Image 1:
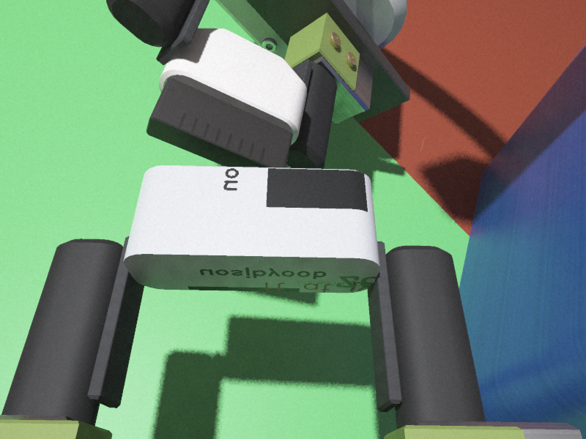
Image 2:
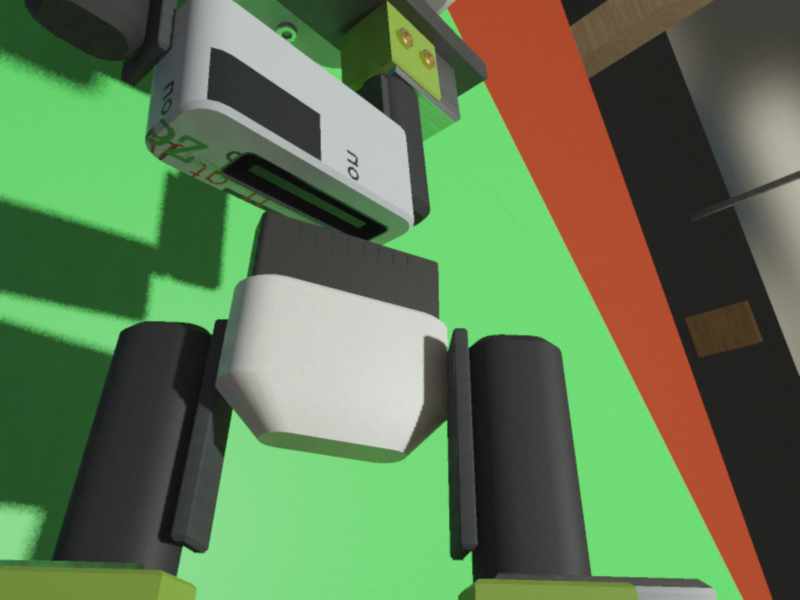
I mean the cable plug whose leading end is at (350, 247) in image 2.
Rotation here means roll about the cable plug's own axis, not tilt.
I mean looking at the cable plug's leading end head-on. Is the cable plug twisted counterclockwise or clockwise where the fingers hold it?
counterclockwise
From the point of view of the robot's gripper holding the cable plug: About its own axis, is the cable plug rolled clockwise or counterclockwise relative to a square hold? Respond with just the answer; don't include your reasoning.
clockwise
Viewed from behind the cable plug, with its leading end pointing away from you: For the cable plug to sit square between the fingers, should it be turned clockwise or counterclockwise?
counterclockwise
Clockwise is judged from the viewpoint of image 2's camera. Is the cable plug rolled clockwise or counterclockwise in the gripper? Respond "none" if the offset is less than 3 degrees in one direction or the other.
clockwise
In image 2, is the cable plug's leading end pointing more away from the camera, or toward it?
away
